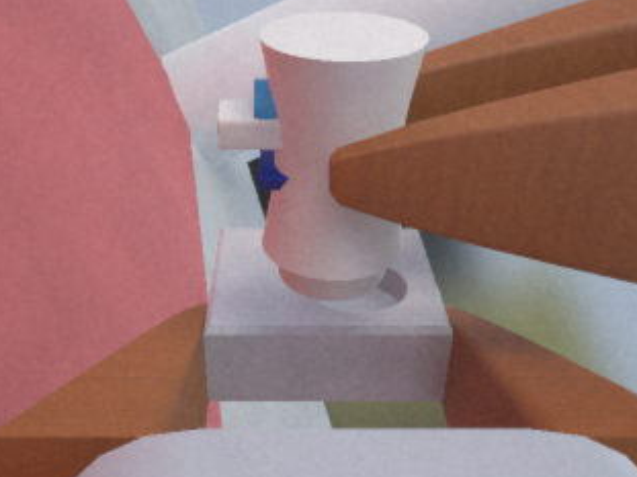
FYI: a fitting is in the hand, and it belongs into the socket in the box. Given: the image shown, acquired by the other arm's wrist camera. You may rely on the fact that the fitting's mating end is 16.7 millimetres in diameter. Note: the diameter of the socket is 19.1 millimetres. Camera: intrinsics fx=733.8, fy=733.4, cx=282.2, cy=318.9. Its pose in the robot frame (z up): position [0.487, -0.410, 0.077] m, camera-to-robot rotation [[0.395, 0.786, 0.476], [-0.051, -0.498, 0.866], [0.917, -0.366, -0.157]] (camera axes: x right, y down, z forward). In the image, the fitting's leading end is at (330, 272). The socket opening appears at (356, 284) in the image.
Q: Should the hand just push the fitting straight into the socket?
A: Not yet. Swing the fitting's tail end 3 degrees to the far side, pivoting on its tip. Shift the fitting 4 mm right and 17 mm to the far side. Then slide it straight in.

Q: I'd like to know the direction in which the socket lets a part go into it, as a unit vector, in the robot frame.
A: [0.92, 0.07, -0.39]

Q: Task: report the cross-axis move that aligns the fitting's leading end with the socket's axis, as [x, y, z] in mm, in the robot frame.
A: [1.7, 16.1, 6.9]

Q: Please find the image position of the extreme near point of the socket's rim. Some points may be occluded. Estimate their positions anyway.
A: (355, 312)

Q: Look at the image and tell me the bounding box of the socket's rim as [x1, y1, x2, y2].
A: [305, 260, 407, 312]

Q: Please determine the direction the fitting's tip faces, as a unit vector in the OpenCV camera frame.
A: [-0.01, 0.80, 0.60]

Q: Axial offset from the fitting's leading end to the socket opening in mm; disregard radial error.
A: 12 mm

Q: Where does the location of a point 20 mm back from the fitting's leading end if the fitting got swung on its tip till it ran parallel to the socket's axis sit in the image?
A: (335, 152)

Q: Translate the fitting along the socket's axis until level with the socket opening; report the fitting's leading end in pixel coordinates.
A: (328, 335)
